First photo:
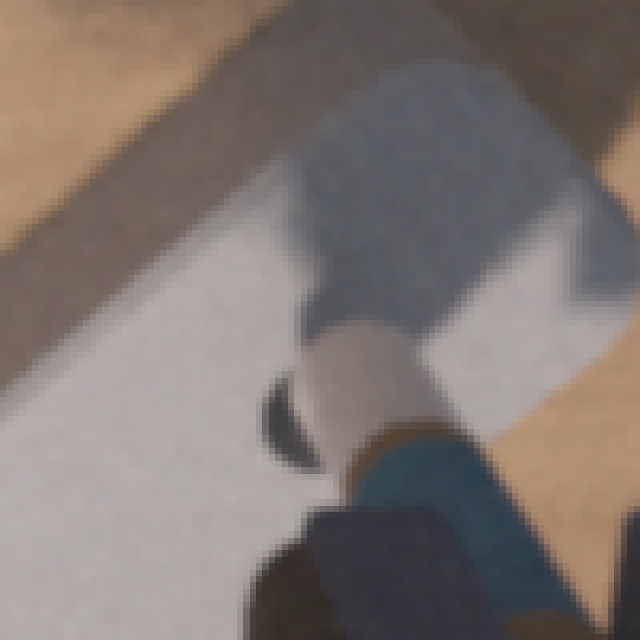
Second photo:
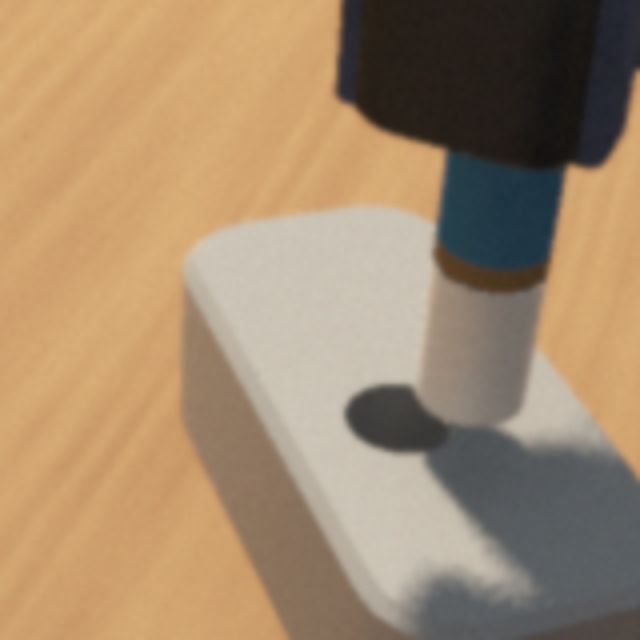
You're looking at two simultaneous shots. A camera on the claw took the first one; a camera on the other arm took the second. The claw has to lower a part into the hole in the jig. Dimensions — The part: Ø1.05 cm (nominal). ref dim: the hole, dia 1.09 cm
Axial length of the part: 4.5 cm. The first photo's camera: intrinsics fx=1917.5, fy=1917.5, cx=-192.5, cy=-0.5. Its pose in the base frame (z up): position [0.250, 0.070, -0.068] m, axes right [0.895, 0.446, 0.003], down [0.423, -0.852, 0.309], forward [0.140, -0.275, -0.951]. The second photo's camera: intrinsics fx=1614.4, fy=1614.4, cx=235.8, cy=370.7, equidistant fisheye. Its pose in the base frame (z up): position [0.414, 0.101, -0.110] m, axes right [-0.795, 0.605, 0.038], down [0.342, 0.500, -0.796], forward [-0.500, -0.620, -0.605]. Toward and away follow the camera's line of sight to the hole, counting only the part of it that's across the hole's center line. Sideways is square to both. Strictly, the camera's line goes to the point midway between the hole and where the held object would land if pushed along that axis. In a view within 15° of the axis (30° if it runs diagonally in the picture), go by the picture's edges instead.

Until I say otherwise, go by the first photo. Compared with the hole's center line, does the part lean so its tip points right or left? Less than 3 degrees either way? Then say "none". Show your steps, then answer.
Tip at (356, 379)
10 mm back along its center line: (395, 446)
If it were straight, that would be at (394, 447)
The difference has a component of 1.0 px right
At about 13.87 px/mm, that's 1.0 / 13.87 = 0.1 mm
Its rear end leans asin(0.1 / 10) = 1° that way, so its tip points left
Final answer: none

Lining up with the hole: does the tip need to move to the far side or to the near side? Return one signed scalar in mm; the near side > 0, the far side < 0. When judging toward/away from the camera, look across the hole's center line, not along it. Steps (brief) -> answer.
The first photo: tip at (356, 379), hole at (327, 416)
The second photo: tip at (469, 394), hole at (400, 417)
Let g be the gap along the axis, d the offset away from the first photo's camera, and s the offset to the right in the first photo
s ≈ 3.4 mm
In the first photo it looks -1.6 mm out along the axis: 0.55 g + 0.83 d - 0.02 s = -1.6
In the second photo it looks 3.0 mm out along the axis: 0.78 g - 0.13 d - 0.61 s = 3.0
Solving: g = 5.6 mm, d = -5.5 mm
Final answer: -5.5

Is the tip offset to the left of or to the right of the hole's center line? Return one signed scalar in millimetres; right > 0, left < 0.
3.4
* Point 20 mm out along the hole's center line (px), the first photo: (400, 559)
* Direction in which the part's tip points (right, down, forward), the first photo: [-0.01, -0.30, 0.95]
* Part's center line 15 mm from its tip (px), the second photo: (491, 261)
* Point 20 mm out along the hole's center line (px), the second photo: (422, 243)
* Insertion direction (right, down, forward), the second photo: [-0.04, 0.80, 0.60]
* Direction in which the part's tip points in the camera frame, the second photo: [-0.04, 0.79, 0.61]
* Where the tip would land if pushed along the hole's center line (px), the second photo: (462, 440)
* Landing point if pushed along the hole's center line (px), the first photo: (337, 345)

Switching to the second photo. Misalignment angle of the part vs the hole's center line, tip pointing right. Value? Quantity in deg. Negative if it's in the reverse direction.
0
